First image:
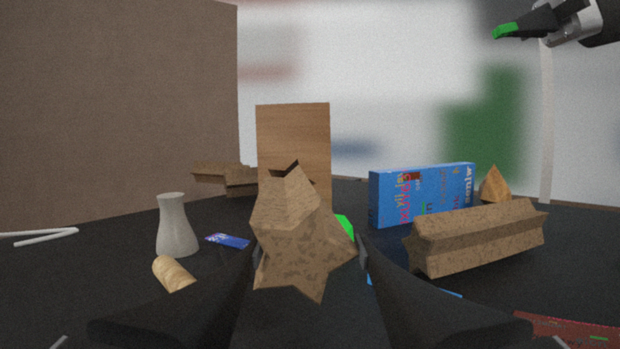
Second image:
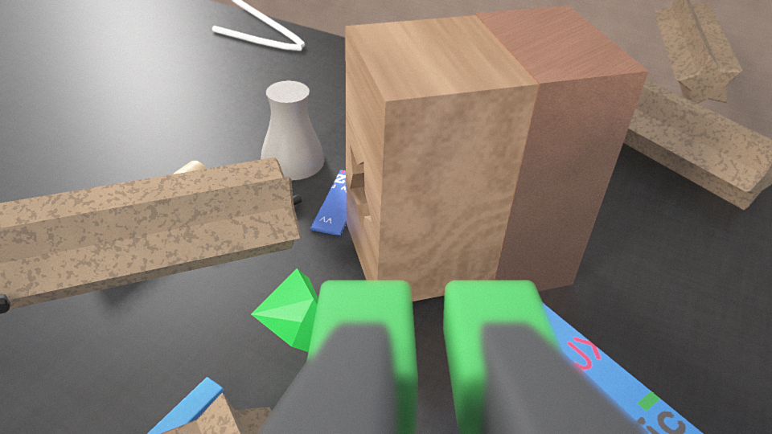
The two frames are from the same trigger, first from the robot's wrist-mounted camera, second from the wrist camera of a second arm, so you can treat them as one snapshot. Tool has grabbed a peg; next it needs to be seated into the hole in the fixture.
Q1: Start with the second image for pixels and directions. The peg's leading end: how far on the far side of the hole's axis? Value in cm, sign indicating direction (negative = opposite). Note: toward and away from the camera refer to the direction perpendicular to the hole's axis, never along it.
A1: -0.06

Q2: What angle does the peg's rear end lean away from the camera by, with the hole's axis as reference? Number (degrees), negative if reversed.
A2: -5.3

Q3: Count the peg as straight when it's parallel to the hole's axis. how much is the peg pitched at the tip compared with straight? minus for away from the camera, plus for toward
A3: -5.3°

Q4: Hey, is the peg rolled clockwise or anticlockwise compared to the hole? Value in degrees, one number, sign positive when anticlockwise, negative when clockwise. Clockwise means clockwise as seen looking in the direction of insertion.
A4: -1.6

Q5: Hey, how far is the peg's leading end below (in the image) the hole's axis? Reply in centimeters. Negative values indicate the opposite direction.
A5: 0.15

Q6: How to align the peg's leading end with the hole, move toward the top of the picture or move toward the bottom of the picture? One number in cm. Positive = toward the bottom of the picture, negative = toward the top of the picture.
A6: -0.15
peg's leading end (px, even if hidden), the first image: (289, 193)
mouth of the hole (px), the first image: (290, 184)
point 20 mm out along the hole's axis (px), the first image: (288, 189)
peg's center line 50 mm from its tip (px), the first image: (292, 209)
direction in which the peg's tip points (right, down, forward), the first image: [-0.10, -0.13, 0.99]
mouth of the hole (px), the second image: (359, 190)
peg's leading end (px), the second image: (288, 204)
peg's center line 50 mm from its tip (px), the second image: (171, 226)
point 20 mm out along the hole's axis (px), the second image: (315, 196)
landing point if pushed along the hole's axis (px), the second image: (359, 193)
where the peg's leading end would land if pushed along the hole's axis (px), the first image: (291, 184)

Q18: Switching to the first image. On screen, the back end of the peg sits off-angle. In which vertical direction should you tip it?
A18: Down
